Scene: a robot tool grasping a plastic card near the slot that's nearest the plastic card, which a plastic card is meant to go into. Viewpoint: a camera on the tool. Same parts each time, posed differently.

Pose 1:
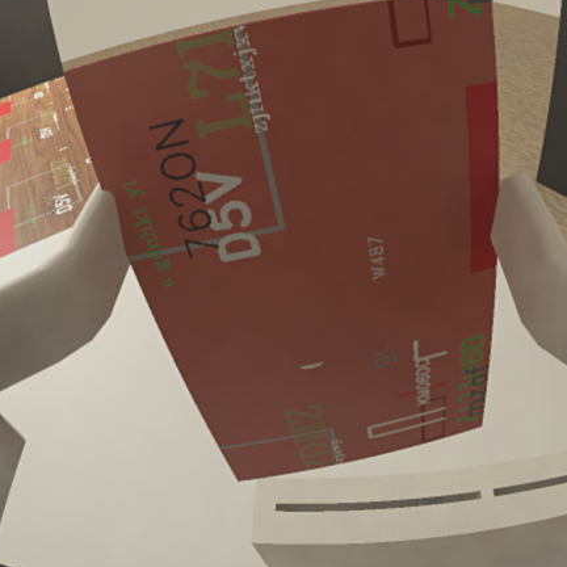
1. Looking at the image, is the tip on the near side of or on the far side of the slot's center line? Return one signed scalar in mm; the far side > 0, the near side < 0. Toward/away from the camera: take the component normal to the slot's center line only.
-0.9
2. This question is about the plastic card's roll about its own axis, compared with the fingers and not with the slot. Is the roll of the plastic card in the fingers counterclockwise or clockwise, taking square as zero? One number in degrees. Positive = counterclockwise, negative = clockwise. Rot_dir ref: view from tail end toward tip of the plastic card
+8
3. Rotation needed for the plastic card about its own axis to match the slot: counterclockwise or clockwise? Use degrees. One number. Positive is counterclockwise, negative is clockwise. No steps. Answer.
-9
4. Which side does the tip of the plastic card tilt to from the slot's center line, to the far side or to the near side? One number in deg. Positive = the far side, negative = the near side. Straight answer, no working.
-6
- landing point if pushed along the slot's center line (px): (360, 507)
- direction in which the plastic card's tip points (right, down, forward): [0.17, 0.88, 0.45]

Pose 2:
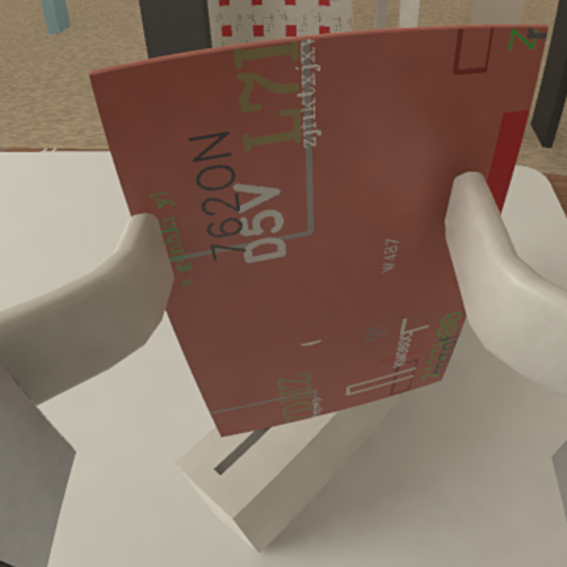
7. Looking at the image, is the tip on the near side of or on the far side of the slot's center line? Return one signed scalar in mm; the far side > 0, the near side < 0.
-7.8
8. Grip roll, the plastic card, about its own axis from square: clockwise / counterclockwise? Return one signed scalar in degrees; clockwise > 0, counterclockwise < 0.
-16
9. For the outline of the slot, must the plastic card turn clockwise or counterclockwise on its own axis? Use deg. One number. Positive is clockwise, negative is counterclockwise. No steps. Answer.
-34
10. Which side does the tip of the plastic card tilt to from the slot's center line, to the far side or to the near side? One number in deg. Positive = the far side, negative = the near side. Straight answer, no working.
0
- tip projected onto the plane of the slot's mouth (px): (334, 424)
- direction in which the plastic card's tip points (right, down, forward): [0.01, 0.76, 0.65]

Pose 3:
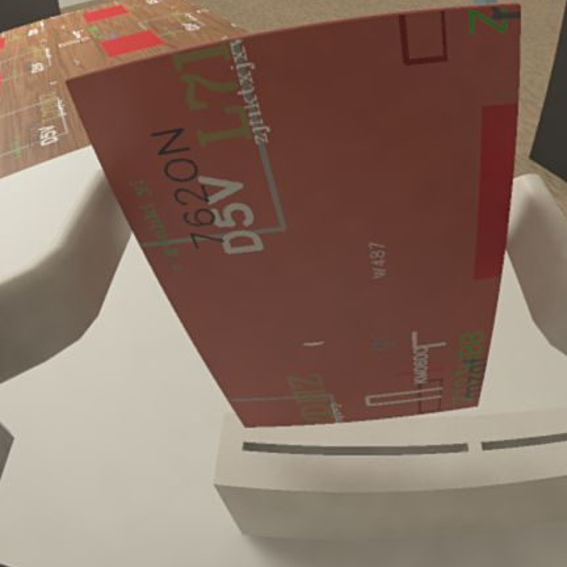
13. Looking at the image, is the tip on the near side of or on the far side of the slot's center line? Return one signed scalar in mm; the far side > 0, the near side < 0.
+3.3
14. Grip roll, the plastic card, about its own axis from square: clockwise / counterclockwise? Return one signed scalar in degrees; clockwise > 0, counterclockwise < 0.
0
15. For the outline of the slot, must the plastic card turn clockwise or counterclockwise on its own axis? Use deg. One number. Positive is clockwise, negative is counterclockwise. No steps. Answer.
+1
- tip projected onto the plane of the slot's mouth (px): (356, 438)
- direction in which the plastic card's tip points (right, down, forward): [0.17, 0.78, 0.60]

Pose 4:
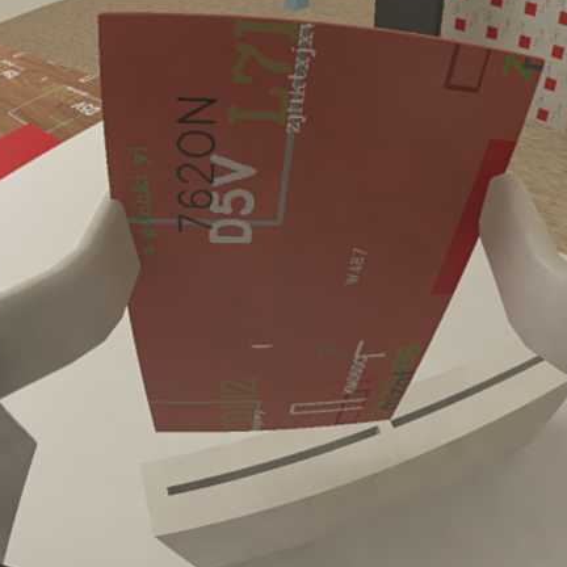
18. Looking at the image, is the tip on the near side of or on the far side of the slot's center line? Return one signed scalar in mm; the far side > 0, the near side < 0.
+3.1
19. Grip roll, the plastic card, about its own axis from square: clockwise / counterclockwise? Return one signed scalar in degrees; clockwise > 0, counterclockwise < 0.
-10
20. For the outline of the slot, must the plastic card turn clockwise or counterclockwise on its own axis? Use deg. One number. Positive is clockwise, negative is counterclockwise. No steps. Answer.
-11
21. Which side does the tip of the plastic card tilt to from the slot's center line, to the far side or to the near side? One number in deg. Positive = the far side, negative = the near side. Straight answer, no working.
-2
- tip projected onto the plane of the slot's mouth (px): (279, 452)
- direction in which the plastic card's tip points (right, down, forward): [-0.14, 0.81, 0.57]

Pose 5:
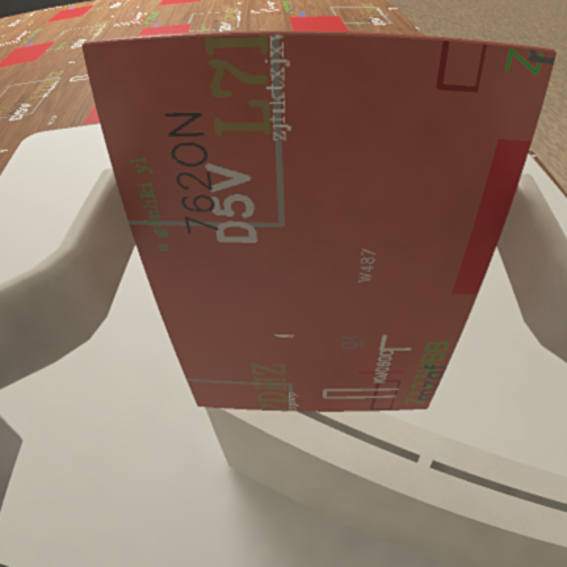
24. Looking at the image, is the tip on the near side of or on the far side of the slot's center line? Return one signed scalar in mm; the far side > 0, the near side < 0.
-6.8
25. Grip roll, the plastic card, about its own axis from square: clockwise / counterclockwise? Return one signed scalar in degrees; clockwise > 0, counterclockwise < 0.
0
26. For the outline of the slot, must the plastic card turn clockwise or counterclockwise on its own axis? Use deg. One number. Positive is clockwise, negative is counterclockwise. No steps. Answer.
+27
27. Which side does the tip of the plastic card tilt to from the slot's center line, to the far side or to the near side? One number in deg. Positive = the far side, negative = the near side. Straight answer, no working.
+2
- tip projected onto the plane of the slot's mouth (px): (312, 441)
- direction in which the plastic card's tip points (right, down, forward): [-0.01, 0.76, 0.65]

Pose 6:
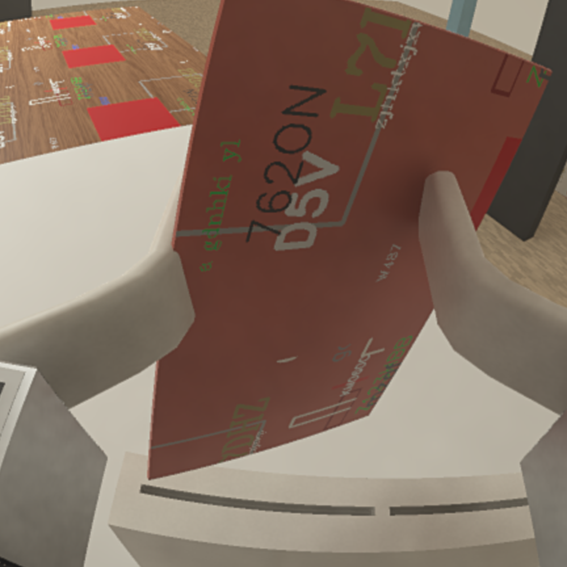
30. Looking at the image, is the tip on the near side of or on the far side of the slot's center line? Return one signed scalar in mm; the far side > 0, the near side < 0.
+7.9
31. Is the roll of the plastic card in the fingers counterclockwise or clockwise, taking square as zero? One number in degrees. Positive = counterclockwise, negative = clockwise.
+31
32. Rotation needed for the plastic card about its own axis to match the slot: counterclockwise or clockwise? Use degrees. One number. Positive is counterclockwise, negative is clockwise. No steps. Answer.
-30
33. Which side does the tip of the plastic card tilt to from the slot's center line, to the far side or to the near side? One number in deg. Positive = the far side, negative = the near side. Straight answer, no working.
-5
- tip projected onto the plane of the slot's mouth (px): (265, 476)
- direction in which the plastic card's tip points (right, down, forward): [-0.29, 0.84, 0.47]
